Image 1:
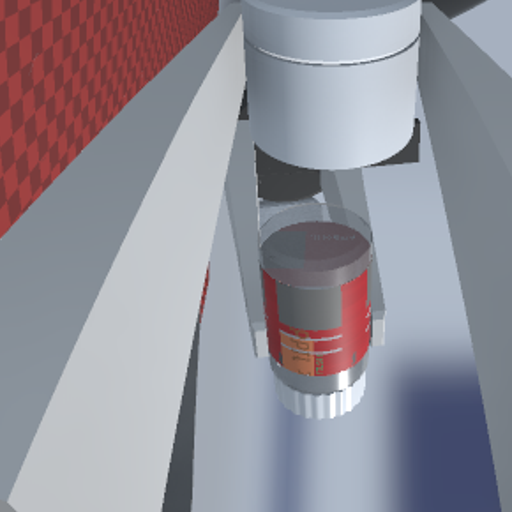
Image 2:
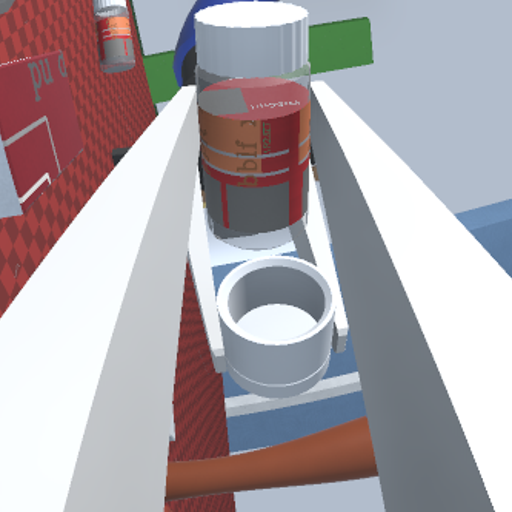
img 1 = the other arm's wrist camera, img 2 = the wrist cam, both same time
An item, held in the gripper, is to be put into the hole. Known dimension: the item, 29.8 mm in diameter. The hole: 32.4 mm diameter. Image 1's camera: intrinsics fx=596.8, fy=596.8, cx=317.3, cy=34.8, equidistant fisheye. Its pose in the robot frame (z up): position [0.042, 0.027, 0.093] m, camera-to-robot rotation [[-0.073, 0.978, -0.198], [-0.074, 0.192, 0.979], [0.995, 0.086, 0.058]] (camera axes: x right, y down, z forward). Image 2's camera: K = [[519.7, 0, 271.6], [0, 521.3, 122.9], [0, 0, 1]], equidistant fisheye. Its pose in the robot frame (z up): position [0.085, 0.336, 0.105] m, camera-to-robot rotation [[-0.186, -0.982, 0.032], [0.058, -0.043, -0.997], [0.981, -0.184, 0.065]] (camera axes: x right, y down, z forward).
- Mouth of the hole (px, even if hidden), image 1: [331, 123]
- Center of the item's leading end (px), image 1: [314, 229]
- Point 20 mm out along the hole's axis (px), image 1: [331, 190]
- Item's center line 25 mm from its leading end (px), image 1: [317, 300]
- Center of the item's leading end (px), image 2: [258, 223]
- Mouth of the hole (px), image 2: [276, 297]
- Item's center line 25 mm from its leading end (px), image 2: [255, 149]
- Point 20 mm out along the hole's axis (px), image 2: [275, 254]
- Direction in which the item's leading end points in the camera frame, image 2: [0.01, 0.90, 0.43]
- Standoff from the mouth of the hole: 28.6 mm
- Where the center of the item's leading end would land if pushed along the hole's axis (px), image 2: [260, 286]
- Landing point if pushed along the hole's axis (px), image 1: [313, 135]
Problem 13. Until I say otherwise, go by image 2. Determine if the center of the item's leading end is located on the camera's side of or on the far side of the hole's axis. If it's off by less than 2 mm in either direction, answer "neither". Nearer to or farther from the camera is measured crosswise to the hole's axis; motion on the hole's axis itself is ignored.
Far side
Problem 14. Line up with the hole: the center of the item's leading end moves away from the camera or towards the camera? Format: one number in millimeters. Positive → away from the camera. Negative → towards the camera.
-4.9
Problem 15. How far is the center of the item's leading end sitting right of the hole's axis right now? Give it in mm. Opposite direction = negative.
-5.1
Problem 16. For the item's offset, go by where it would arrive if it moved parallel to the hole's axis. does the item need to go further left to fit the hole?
no
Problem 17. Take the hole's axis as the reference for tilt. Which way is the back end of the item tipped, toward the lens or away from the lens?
Away from the lens
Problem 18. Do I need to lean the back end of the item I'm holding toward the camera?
Yes.
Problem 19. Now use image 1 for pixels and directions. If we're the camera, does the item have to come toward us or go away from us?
away from us
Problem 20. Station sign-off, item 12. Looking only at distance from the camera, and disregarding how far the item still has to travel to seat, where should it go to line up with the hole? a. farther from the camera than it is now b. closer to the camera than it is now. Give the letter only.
a
